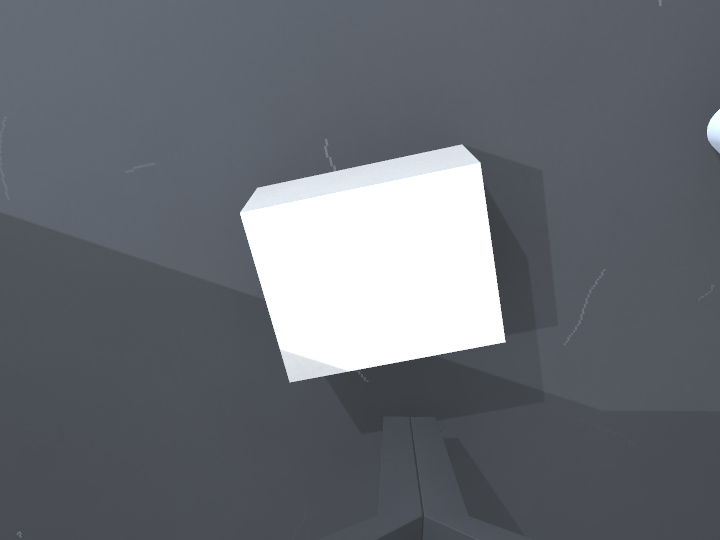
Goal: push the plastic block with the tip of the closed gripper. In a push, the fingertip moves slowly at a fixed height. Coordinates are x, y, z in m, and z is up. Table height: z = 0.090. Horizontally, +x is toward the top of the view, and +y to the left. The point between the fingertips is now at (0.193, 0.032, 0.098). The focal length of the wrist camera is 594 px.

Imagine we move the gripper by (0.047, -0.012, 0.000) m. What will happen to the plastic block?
It slides, and turns counterclockwise by about 45° (seen from above).
